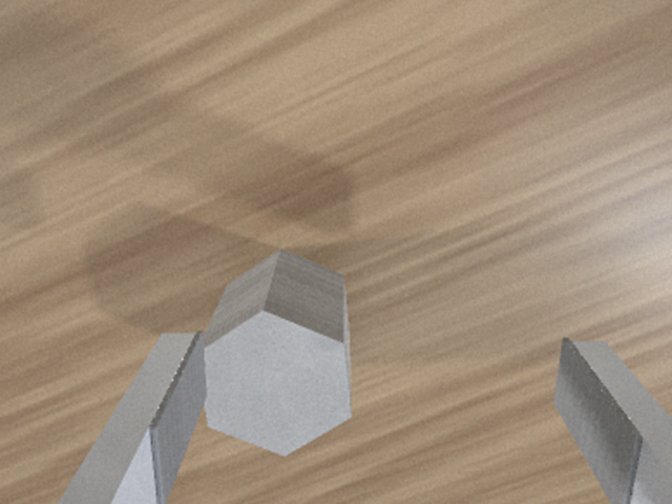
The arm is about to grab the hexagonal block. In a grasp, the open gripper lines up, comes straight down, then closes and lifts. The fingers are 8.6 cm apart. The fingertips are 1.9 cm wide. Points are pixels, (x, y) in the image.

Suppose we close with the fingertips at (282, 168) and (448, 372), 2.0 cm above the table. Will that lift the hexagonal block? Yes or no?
No
